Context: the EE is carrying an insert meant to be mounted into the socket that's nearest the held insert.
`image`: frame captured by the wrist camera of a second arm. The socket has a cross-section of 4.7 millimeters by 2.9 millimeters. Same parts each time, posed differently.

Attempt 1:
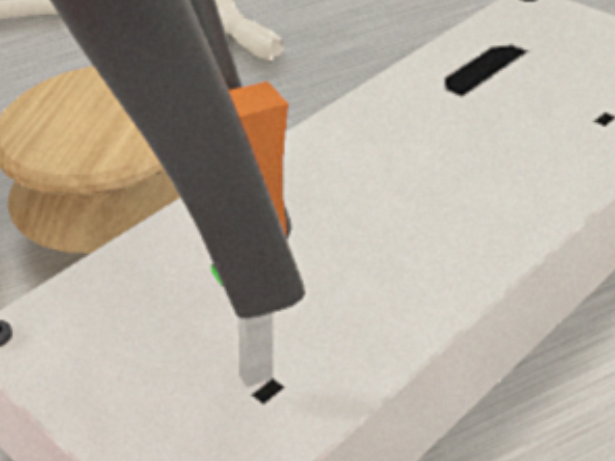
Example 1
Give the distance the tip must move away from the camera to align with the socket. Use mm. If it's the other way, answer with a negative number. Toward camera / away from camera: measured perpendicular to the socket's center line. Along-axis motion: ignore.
0.3

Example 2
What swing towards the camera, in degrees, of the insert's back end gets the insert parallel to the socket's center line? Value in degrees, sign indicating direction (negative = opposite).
1

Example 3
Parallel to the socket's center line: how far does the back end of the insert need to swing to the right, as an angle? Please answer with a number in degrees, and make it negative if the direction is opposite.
-4
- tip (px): (256, 377)

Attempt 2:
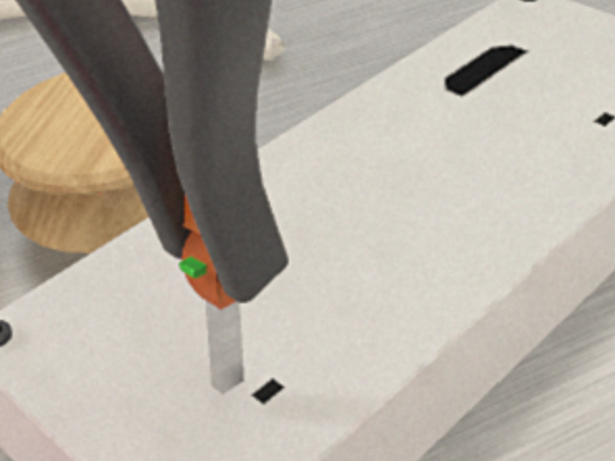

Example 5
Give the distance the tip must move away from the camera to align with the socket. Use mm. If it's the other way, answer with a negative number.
0.2

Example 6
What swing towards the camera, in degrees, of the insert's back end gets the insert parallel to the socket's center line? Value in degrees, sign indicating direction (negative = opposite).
11

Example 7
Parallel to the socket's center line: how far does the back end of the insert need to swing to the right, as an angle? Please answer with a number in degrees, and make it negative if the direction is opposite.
-3
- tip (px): (228, 384)

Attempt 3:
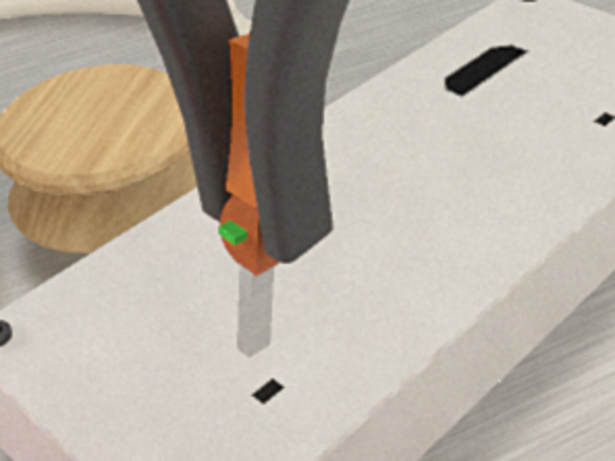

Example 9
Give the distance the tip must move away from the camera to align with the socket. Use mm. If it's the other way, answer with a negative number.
0.8

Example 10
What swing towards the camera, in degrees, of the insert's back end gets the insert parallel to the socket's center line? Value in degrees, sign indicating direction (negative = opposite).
5

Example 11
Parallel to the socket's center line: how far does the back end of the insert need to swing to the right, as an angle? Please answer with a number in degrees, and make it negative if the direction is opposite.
-7
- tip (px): (253, 347)

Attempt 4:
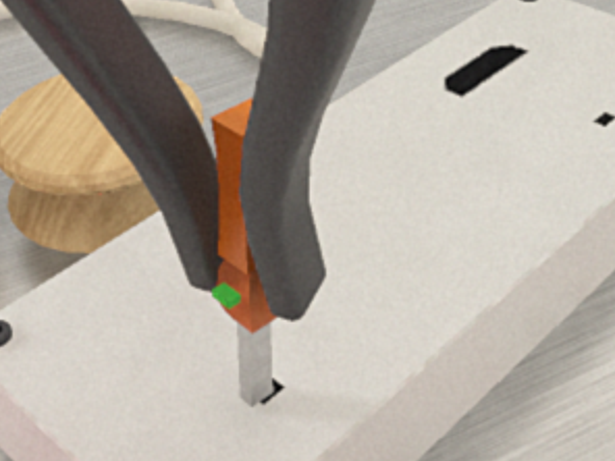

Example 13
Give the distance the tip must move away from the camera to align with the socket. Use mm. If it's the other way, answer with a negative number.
1.1

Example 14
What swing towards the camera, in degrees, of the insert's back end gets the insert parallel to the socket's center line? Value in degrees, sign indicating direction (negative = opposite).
3

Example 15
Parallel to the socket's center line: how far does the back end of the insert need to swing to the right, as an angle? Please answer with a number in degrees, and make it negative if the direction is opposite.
-3
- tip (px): (256, 395)

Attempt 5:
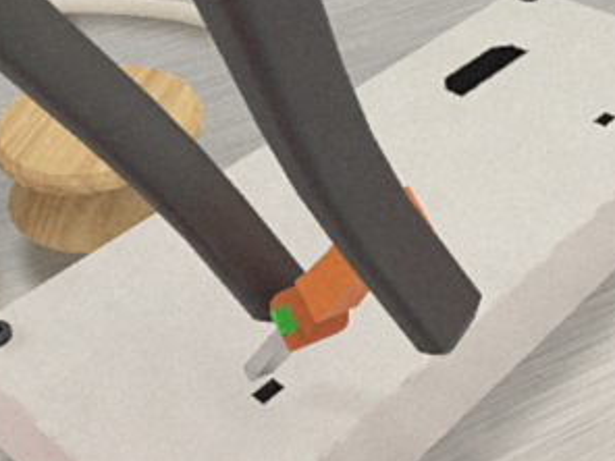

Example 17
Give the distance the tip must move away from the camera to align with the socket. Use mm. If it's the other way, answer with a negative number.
-1.3

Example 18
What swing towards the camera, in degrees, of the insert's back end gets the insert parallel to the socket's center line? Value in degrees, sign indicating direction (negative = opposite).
-23

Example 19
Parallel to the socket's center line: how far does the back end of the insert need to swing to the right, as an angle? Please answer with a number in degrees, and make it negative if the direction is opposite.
-22
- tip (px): (257, 370)
